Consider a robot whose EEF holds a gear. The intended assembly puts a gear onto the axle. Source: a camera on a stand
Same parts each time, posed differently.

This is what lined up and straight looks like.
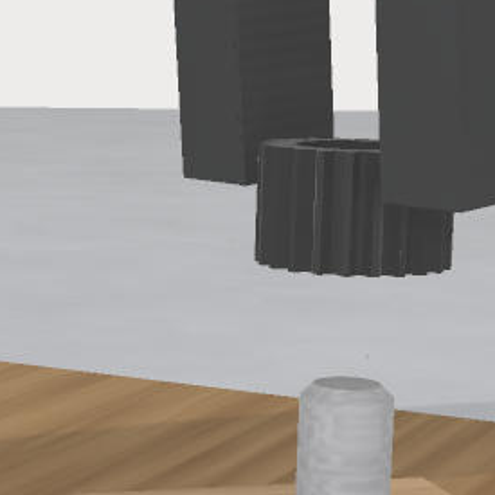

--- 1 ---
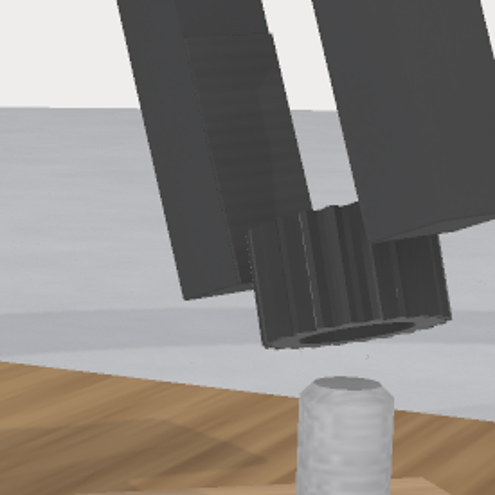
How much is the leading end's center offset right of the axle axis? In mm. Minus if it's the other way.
1

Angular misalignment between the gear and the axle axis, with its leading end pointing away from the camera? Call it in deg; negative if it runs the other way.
-16

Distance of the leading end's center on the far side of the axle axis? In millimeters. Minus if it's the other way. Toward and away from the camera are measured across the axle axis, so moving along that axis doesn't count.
5

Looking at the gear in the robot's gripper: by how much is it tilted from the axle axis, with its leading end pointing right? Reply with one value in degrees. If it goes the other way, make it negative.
11

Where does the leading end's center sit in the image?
(356, 333)

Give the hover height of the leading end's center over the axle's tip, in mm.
7

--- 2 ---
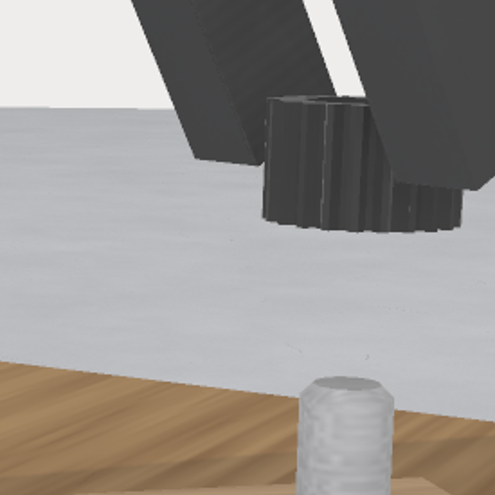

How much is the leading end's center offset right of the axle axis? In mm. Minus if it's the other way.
1

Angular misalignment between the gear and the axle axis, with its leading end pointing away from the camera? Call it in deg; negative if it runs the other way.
0

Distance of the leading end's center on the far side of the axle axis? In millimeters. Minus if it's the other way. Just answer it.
-2

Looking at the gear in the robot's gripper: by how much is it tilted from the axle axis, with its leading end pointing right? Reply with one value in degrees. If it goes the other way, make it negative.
0

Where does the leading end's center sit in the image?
(360, 221)

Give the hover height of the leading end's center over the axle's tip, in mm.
24

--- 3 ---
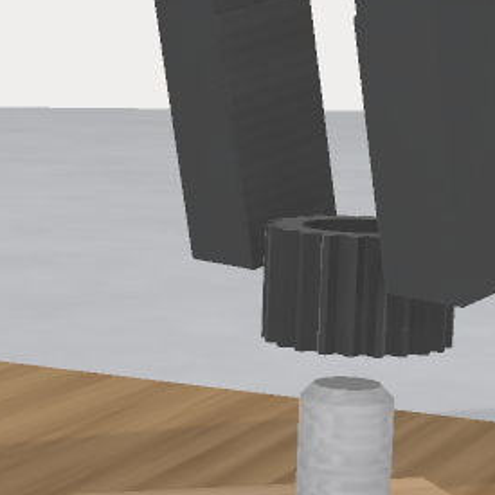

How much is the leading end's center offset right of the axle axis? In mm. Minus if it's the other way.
1

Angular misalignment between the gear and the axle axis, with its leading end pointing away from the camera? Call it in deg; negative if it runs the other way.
0

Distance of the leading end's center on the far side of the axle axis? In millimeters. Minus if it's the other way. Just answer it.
6

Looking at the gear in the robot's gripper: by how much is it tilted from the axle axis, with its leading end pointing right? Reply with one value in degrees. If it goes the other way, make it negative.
0

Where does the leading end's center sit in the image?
(356, 339)

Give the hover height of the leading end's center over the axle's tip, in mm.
5

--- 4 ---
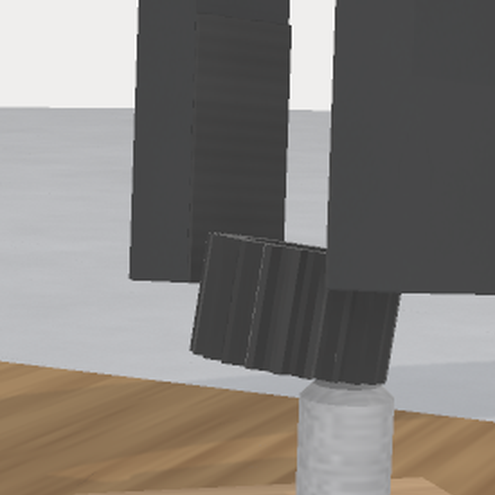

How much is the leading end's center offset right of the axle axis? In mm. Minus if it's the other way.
-9

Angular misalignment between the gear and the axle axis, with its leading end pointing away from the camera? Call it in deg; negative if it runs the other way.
-6

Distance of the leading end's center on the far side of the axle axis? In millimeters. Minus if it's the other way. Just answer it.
-8

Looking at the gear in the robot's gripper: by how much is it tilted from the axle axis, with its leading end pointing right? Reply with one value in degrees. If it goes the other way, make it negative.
-7

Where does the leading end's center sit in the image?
(287, 366)

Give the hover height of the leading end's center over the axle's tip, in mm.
4

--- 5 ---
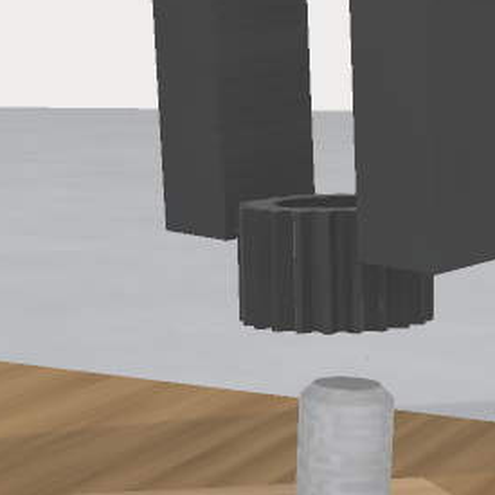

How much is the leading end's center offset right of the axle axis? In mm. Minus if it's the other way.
-2

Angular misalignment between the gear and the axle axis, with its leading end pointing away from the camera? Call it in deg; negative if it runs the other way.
0

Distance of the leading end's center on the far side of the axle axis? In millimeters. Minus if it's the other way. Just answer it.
2

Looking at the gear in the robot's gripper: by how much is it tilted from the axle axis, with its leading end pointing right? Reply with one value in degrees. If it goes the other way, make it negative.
3

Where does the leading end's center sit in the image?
(336, 318)

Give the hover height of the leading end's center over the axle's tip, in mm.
9

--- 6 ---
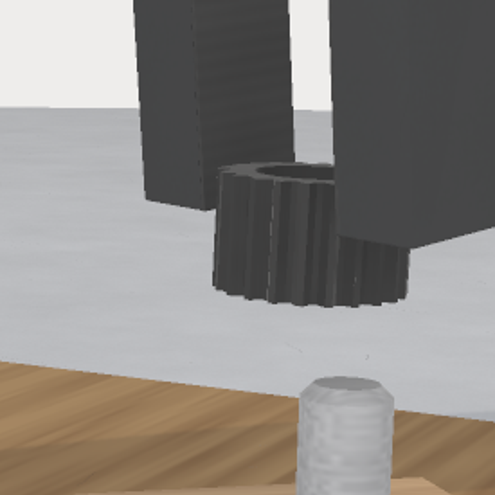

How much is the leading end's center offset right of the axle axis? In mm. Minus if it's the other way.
-6

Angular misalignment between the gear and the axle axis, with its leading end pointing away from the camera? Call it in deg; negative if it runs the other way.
1

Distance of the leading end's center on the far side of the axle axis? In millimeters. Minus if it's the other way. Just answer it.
0

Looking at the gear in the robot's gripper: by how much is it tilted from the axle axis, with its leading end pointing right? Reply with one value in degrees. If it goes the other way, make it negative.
-1

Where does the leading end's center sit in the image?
(309, 289)

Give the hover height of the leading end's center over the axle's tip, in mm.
14

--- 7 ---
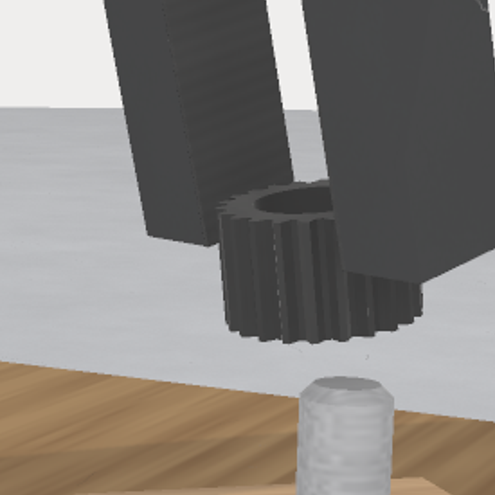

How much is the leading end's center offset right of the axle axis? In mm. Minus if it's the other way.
-4

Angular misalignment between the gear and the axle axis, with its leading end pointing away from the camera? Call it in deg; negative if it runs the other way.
6

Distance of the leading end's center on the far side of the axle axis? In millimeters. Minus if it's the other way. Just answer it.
-4

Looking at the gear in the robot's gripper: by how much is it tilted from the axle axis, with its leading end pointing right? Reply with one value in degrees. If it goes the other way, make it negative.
6

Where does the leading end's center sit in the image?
(323, 315)

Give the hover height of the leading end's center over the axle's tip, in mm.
11
